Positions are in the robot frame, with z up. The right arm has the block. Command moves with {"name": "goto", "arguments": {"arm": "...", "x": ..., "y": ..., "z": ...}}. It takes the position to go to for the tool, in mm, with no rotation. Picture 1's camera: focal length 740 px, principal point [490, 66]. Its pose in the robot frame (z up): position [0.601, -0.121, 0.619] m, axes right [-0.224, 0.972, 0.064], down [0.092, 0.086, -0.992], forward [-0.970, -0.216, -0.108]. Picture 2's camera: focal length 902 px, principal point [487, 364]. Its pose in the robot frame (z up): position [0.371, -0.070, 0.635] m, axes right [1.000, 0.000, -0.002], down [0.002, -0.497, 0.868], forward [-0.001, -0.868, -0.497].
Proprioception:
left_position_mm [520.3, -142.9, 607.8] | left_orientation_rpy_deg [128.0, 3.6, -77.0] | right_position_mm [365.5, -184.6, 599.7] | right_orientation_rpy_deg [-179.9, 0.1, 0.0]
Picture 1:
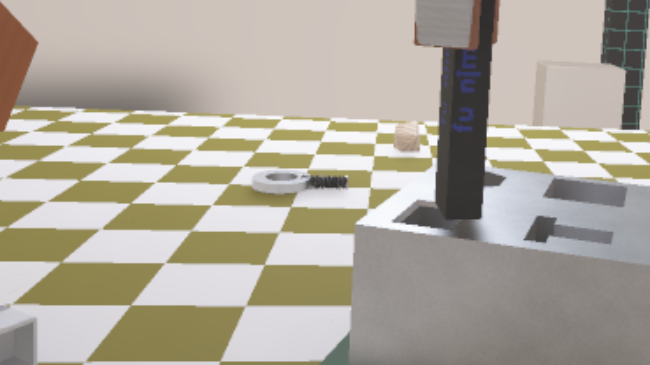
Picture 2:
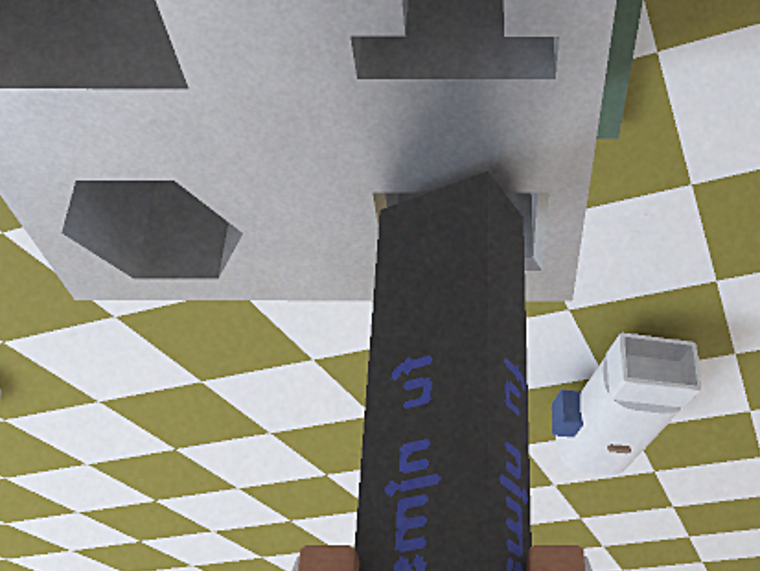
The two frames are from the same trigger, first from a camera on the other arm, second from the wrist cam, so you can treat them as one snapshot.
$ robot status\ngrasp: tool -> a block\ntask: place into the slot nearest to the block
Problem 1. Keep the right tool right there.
{"name": "goto", "arguments": {"arm": "right", "x": 365.5, "y": -184.6, "z": 599.7}}
